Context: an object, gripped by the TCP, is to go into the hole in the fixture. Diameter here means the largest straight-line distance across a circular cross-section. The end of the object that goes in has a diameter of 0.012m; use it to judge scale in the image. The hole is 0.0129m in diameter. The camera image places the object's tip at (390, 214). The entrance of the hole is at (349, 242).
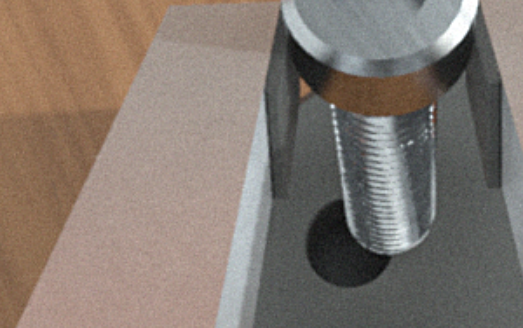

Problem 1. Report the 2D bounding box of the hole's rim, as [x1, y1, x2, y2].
[304, 197, 394, 287]
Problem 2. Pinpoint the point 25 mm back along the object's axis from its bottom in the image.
(386, 136)
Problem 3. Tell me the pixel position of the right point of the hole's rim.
(394, 242)
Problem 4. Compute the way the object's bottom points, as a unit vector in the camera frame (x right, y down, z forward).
[-0.06, 0.47, 0.88]
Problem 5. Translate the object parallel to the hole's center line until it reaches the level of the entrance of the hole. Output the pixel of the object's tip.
(388, 222)
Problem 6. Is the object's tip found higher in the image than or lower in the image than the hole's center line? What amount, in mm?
Higher, 2.9 mm
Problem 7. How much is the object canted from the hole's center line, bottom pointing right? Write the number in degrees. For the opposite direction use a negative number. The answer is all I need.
3
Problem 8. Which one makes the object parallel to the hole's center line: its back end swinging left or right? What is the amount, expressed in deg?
Right, 3°
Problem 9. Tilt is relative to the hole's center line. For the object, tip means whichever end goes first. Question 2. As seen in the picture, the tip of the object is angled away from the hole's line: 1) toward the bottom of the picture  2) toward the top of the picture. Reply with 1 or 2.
1
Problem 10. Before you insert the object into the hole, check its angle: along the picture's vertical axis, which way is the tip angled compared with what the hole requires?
Down
